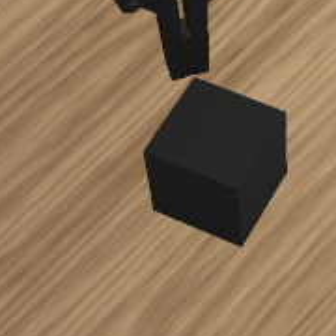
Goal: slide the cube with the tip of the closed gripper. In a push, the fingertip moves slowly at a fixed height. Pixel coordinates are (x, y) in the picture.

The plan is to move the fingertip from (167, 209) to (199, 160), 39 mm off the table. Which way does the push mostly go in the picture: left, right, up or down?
up

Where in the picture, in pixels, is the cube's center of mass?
(218, 162)

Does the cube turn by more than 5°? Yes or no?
No
